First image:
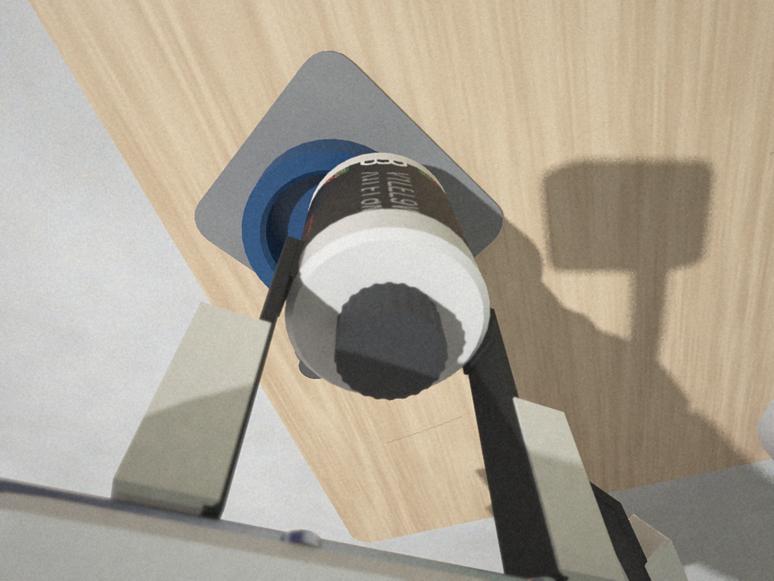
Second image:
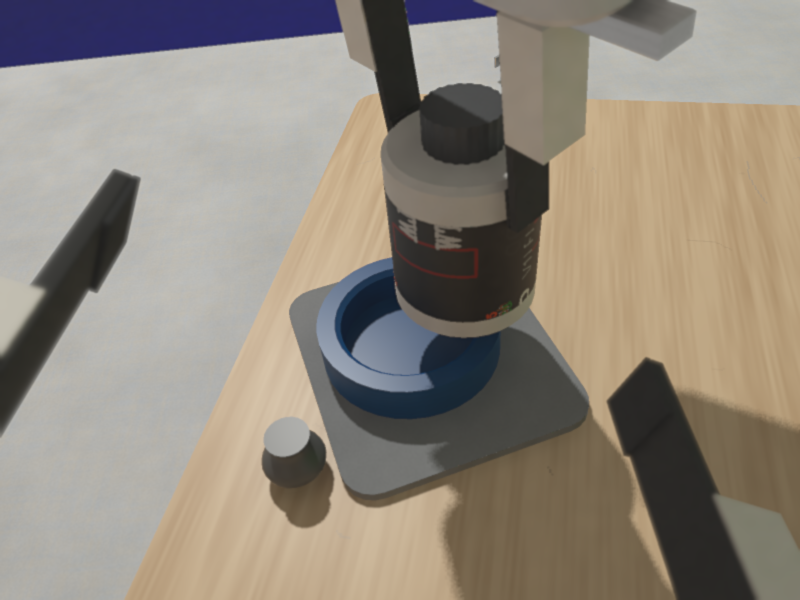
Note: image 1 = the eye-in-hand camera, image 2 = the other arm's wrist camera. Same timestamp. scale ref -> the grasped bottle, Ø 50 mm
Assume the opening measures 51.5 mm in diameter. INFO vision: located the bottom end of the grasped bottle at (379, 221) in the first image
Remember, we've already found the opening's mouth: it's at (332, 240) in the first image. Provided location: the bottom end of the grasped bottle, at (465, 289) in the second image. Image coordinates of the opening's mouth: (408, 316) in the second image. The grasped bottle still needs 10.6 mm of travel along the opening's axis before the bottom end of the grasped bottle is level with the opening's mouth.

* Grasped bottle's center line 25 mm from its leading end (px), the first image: (382, 254)
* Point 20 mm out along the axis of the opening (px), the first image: (329, 265)
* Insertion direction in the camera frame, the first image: [-0.04, -0.53, 0.85]
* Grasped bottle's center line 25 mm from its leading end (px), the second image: (464, 236)
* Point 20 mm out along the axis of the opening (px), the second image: (404, 278)
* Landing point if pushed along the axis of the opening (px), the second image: (465, 309)
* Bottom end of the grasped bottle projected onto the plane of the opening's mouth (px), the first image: (378, 210)
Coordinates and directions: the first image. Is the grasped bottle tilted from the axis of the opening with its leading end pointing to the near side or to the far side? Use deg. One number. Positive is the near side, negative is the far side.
0
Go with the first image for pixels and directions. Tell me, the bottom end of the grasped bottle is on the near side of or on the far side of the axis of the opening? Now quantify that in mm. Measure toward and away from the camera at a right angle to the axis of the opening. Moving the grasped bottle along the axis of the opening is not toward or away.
Near side, 13.3 mm
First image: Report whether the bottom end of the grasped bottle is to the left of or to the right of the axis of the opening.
Right
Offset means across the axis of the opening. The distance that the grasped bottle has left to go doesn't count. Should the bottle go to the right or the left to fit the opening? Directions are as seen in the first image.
It should go to the left.
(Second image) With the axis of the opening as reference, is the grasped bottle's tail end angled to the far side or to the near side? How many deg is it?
0°
